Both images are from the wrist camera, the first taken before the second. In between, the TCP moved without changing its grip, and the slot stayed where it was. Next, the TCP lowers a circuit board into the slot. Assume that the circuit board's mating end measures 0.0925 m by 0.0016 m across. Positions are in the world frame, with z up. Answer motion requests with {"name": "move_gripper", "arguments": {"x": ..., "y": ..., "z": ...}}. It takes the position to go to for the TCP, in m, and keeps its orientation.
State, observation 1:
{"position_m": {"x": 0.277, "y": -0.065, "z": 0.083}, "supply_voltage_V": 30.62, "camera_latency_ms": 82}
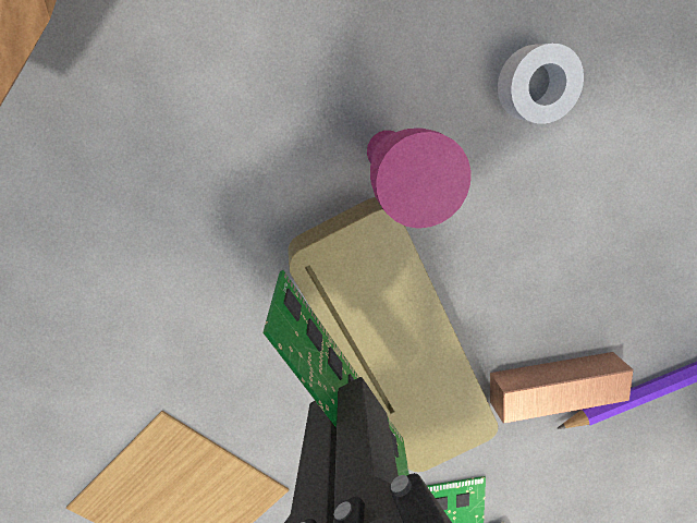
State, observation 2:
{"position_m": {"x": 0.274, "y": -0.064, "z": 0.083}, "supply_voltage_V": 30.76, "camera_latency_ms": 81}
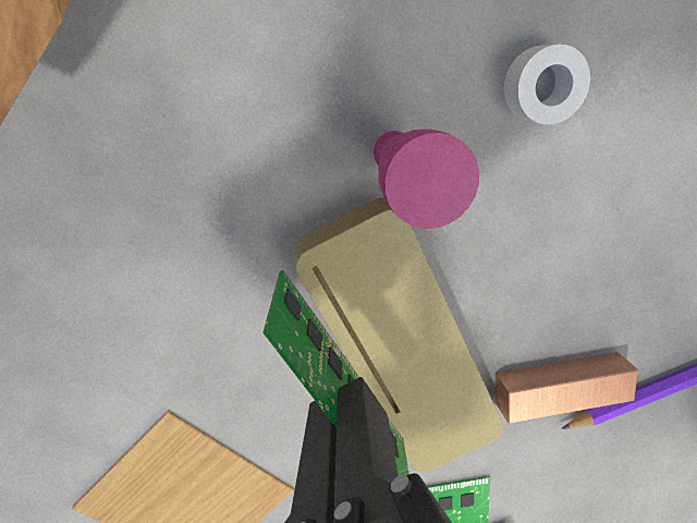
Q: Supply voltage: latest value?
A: 30.76 V
